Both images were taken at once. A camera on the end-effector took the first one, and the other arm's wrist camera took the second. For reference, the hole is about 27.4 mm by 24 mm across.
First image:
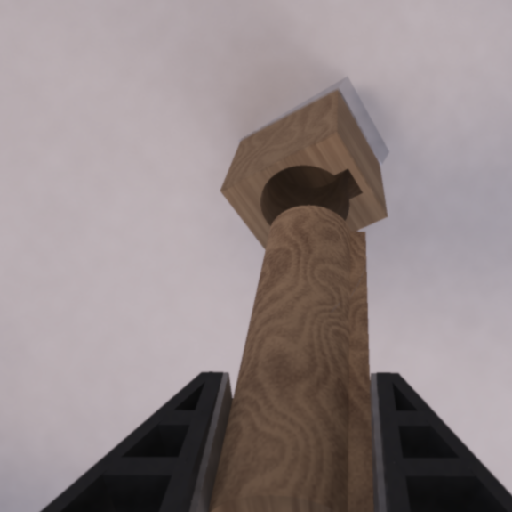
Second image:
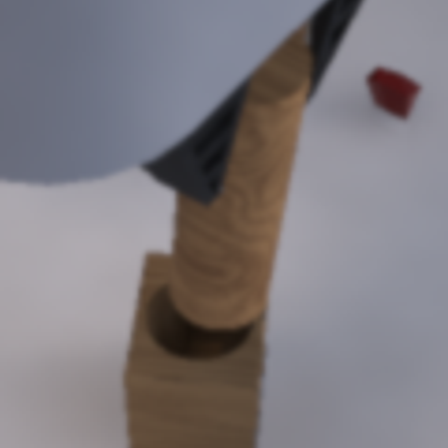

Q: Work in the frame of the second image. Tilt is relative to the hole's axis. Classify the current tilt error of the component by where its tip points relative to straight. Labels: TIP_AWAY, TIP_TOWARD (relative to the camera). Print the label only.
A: TIP_AWAY

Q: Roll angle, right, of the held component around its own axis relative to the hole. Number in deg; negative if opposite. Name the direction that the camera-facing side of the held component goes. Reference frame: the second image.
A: -29

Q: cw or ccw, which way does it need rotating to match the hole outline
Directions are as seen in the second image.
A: ccw

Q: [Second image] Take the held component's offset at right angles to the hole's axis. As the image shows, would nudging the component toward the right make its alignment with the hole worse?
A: Yes

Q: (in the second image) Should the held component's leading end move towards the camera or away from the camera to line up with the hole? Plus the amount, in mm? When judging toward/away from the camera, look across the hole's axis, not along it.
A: away, 0.4 mm

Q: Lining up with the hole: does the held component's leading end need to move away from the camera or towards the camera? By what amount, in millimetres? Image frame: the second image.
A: away, 0.4 mm

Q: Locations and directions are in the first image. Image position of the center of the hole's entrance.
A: (305, 204)

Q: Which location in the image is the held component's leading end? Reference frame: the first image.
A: (310, 238)

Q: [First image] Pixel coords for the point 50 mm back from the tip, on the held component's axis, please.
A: (289, 429)

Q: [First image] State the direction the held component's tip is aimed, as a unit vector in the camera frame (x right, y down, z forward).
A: [0.02, -0.56, 0.83]

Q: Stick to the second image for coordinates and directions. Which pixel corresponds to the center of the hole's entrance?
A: (199, 316)

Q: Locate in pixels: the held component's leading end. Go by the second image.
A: (219, 287)

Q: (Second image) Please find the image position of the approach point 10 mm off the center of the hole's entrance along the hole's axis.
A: (200, 287)

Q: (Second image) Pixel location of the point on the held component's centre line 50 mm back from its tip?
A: (240, 122)

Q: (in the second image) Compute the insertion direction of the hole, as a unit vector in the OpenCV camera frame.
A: [0.05, 0.58, 0.81]

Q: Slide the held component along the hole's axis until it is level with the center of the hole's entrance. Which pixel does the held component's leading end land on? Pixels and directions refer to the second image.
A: (218, 318)

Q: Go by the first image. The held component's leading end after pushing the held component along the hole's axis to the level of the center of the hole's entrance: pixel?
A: (312, 216)
